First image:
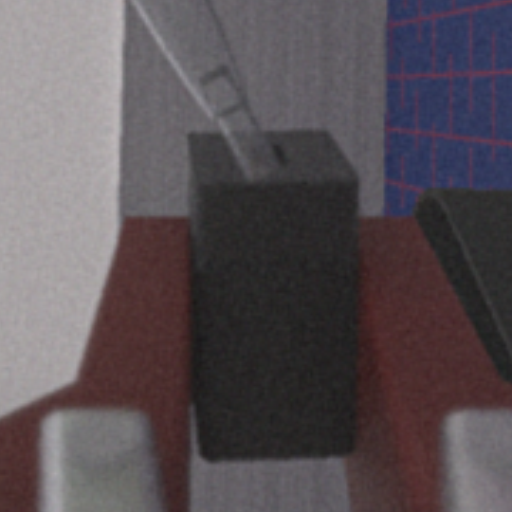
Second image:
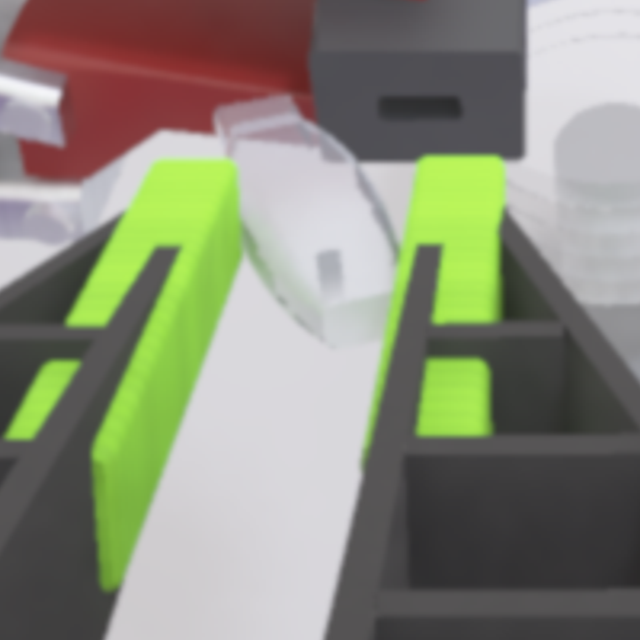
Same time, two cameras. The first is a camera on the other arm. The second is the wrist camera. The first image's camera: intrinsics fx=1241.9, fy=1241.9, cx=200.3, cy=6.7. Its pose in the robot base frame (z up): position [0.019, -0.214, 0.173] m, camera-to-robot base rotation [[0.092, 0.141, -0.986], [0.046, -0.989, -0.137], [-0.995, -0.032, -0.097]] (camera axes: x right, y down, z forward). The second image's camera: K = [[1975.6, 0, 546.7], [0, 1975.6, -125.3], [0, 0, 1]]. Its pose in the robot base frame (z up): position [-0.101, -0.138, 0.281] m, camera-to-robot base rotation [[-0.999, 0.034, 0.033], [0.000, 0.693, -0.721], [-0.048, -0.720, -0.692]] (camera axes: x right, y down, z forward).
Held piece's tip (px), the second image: (252, 114)
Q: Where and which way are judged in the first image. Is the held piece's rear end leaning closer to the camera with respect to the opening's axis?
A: No
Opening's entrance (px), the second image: (419, 108)
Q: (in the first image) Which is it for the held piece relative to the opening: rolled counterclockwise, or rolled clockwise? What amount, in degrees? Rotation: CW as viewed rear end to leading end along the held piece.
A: 0 degrees
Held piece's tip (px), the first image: (264, 173)
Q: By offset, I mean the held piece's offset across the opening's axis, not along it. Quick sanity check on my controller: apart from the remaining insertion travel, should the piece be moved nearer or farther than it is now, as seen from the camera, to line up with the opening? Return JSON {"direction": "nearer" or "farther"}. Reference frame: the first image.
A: {"direction": "farther"}
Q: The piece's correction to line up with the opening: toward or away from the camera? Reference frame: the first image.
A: Away
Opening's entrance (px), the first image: (267, 154)
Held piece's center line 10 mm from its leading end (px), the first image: (203, 58)
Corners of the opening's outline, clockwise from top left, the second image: (376, 95), (460, 95), (462, 120), (379, 121)
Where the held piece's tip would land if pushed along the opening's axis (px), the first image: (265, 200)
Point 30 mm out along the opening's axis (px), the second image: (397, 426)
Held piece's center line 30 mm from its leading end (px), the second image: (332, 261)
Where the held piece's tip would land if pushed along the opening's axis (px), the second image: (255, 95)
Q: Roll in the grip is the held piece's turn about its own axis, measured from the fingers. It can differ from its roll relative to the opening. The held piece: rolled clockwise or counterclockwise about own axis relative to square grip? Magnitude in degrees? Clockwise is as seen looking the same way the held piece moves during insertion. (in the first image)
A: Counterclockwise, 5 degrees
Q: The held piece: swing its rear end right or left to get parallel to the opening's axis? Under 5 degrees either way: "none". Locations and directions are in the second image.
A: Left
